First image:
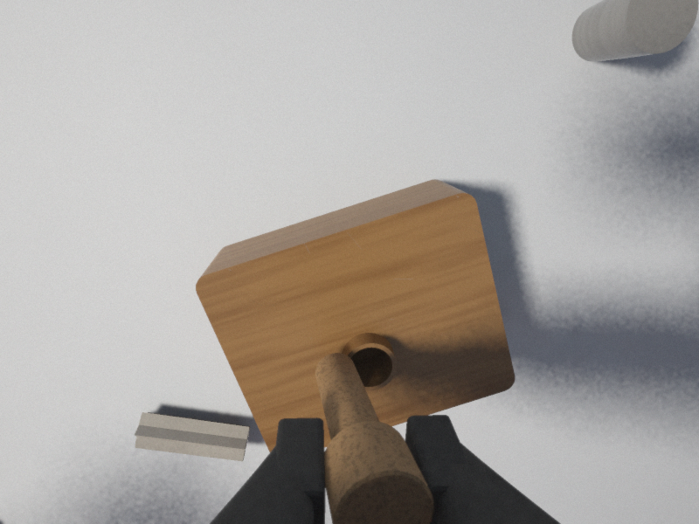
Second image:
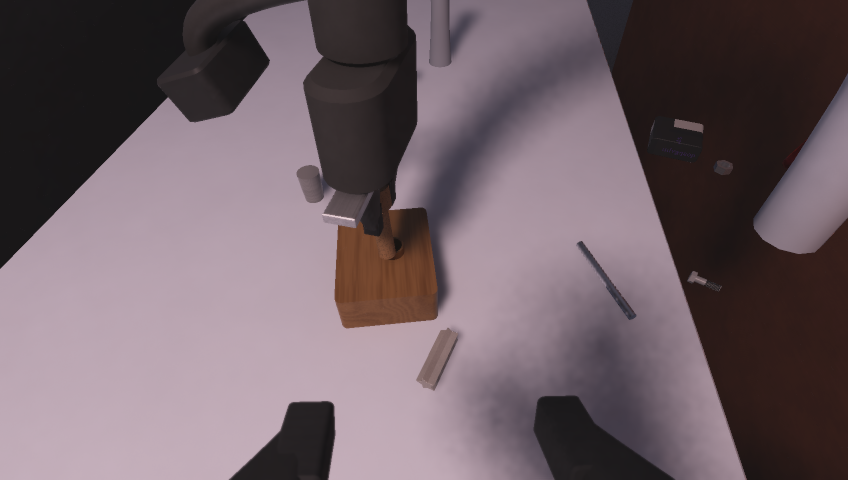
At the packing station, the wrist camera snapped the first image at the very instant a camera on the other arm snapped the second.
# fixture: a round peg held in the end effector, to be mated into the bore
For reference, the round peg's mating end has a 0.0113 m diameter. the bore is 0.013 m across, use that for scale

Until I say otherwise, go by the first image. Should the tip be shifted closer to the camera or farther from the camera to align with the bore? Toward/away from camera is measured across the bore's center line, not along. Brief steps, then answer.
The first image: tip at (335, 371), bore at (370, 367)
The second image: tip at (387, 253), bore at (392, 245)
Let g be the gap along the axis, d the offset away from the first image's camera, and s the offset to the right in the first image
s ≈ -10.0 mm
In the first image it looks -1.0 mm out along the axis: 0.52 g + 0.85 d + 0.06 s = -1.0
In the second image it looks -5.3 mm out along the axis: 0.67 g - 0.16 d + 0.72 s = -5.3
Solving: g = 2.4 mm, d = -1.9 mm
Answer: farther

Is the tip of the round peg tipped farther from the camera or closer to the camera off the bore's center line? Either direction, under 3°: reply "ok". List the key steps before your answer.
If it were straight, the round peg would be seen about 31° from end-on
It's seen about 27° from end-on
Its rear end leans 31 - 27 = 4° closer to the camera, so its tip points farther from the camera
Answer: farther

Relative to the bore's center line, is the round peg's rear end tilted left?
no
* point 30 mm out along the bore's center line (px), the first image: (385, 437)
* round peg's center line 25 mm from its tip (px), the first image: (352, 420)
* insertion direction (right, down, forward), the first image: [-0.08, -0.30, 0.95]
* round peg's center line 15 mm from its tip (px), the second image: (384, 236)
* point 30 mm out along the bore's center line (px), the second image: (388, 213)
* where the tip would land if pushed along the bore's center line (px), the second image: (387, 256)
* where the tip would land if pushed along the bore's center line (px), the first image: (335, 367)

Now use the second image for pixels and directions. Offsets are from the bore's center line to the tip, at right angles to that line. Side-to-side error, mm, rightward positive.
-4.1 mm
